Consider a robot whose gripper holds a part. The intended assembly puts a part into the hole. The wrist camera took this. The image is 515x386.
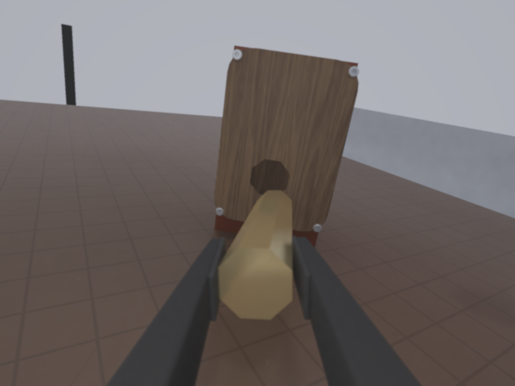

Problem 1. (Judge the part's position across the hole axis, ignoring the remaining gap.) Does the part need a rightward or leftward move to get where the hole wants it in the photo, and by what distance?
Leftward, 5.9 mm
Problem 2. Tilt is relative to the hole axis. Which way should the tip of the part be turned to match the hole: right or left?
Left
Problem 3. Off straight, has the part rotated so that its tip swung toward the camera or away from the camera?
Away from the camera
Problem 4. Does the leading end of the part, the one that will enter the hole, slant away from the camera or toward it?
away
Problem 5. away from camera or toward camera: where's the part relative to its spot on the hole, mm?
away from camera, 16.7 mm
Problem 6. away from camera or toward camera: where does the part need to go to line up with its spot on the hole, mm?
toward camera, 16.7 mm
